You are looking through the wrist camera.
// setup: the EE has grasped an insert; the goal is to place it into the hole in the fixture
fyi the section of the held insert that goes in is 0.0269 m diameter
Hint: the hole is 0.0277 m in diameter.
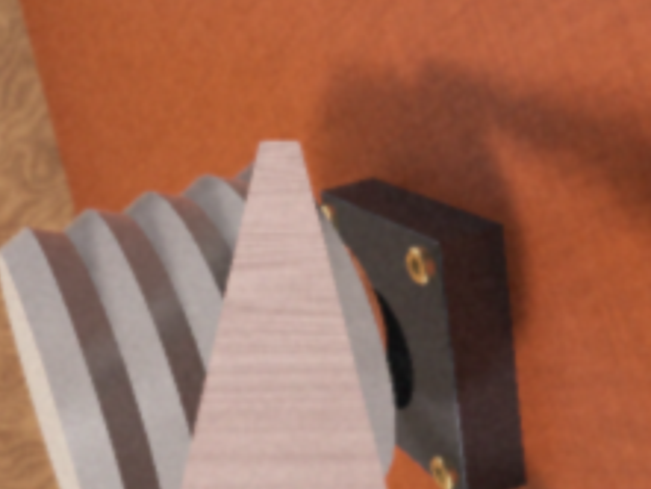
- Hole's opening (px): (380, 346)
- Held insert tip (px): (346, 305)
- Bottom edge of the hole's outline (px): (400, 409)
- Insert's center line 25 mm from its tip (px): (215, 353)
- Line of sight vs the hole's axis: 67°
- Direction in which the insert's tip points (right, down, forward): [0.90, -0.26, 0.36]
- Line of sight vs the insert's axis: 68°
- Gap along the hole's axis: 19.6 mm
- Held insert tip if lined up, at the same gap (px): (298, 373)
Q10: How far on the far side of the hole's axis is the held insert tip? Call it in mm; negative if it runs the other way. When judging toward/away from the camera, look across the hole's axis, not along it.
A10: -37.2
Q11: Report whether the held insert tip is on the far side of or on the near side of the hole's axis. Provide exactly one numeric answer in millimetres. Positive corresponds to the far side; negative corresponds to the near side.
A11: -37.2
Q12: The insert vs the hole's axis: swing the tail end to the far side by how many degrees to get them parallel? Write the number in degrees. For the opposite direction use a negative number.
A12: 0
